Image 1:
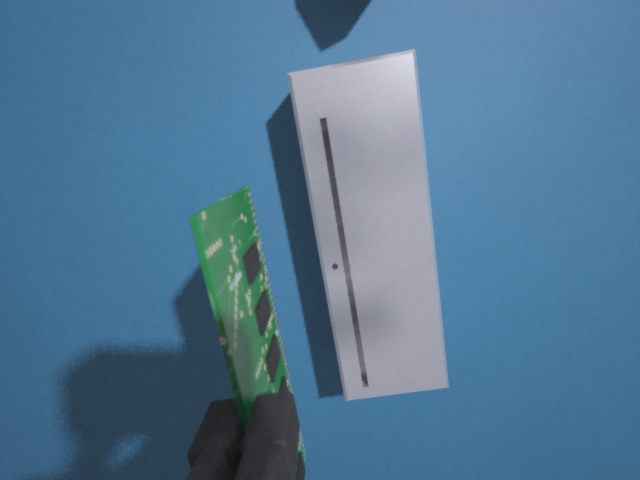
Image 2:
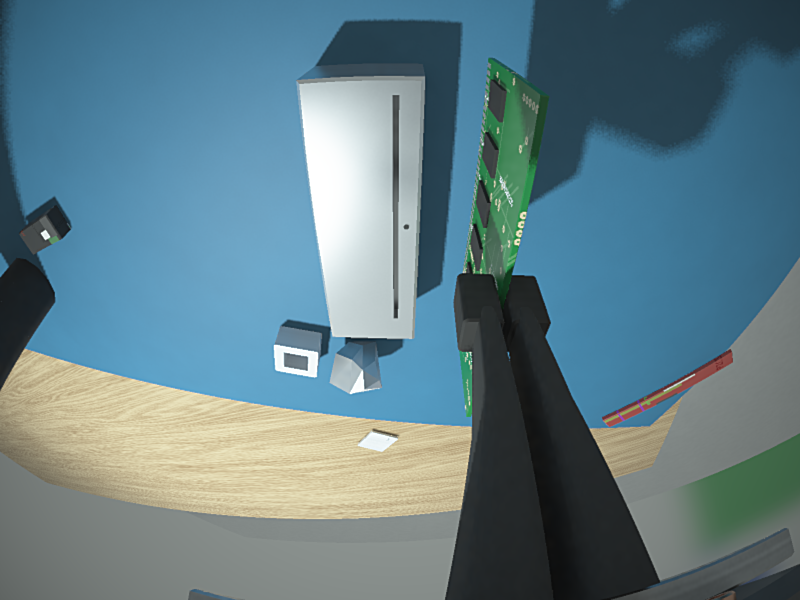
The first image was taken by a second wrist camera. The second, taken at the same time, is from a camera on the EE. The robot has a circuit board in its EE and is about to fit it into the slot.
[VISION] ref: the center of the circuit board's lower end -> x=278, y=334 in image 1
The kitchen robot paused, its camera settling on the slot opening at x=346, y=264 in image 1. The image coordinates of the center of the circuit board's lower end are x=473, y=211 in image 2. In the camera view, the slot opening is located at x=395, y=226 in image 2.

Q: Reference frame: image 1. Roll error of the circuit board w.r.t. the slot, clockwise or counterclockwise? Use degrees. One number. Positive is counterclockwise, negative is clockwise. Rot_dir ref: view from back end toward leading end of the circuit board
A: 0
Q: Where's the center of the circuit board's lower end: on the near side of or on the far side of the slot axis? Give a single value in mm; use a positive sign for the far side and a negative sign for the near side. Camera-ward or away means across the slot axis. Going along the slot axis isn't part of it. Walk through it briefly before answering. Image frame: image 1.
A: Image 1: leading end at x=278, y=334, slot at x=346, y=264
Image 2: leading end at x=473, y=211, slot at x=395, y=226
Let g be the gap along the axis, d the offset away from image 1's camera, and s the offset to the right in image 1
s ≈ -19.9 mm
In image 1 it looks 19.4 mm out along the axis: 0.31 g + 0.92 d + 0.23 s = 19.4
In image 2 it looks -6.6 mm out along the axis: 0.54 g - 0.82 d - 0.18 s = -6.6
Solving: g = 13.7 mm, d = 21.4 mm
=> 21.4
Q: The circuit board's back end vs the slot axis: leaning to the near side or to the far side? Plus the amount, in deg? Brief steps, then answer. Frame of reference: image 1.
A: Leading end at x=278, y=334
20 mm back along its center line: x=268, y=371
If it were straight, that would be at x=268, y=371
The difference has a component of 0.7 px to the far side
At about 3.26 px/mm, that's 0.7 / 3.26 = 0.2 mm
Its back end leans asin(0.2 / 20) = 1° that way, so its leading end points to the near side
=> 1° to the far side
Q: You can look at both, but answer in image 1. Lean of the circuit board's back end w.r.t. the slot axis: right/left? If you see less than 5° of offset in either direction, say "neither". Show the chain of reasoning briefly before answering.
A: Leading end at x=278, y=334
20 mm back along its center line: x=268, y=371
If it were straight, that would be at x=268, y=371
The difference has a component of 0.7 px left
At about 3.71 px/mm, that's 0.7 / 3.71 = 0.2 mm
Its back end leans asin(0.2 / 20) = 1° that way, so its leading end points right
=> neither
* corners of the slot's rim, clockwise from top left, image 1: x=320, y=125, x=327, y=124, x=367, y=382, x=362, y=382
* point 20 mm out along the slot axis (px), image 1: x=349, y=286
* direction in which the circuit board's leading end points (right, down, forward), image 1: [0.03, -0.26, 0.97]
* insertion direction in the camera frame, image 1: [0.02, -0.25, 0.97]
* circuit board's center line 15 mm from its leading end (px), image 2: x=480, y=238
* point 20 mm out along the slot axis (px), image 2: x=393, y=260
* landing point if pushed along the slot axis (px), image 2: x=468, y=191
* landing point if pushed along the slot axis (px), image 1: x=283, y=316
